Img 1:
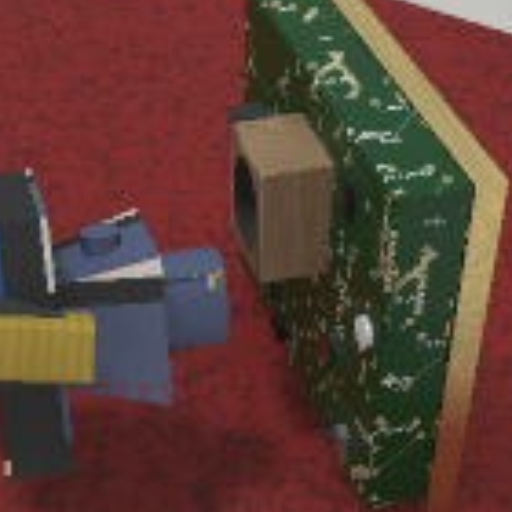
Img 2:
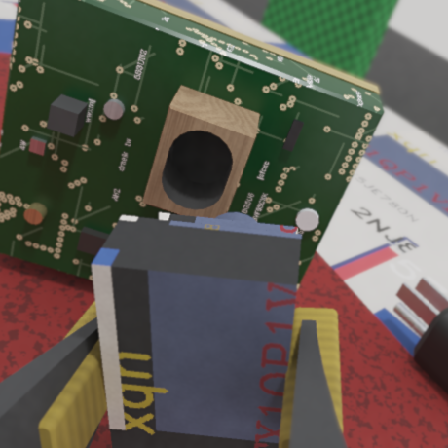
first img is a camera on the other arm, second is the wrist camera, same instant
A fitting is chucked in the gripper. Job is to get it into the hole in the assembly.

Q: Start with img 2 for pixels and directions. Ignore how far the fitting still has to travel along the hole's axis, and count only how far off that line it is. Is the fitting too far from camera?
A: Yes
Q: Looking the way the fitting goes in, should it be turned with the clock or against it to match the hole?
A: With it
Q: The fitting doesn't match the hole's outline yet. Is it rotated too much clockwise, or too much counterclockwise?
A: It's rotated too much counterclockwise.
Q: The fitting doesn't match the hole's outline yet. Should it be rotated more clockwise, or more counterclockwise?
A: It should be rotated more clockwise.
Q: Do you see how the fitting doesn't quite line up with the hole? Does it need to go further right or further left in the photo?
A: It needs to go further left.
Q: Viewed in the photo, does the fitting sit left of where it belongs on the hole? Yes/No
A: No
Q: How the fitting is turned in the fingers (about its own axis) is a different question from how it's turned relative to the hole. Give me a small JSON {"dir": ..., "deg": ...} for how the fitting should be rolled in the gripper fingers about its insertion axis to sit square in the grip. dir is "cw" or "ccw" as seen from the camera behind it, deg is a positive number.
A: {"dir": "ccw", "deg": 5}
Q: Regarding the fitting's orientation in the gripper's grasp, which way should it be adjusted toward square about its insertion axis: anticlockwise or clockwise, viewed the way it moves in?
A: Anticlockwise
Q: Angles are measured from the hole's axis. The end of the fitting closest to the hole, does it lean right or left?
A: It leans right.
